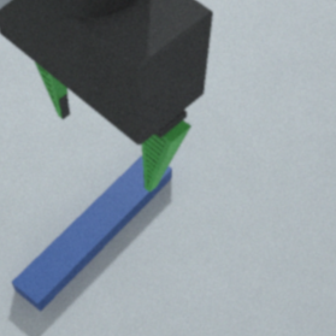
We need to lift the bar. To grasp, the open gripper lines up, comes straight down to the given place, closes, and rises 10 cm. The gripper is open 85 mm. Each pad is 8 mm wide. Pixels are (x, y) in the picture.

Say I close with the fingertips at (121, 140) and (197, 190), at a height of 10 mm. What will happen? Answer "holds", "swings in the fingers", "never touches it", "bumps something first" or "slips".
holds
